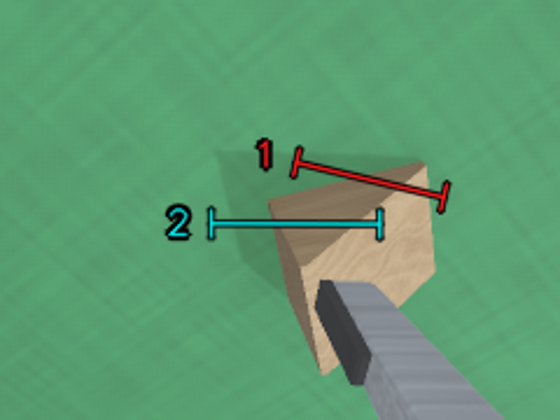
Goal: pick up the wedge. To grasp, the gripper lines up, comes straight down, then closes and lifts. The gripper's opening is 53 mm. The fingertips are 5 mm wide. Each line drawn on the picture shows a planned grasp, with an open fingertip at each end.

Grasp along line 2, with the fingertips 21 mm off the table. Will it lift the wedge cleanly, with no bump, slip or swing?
No.
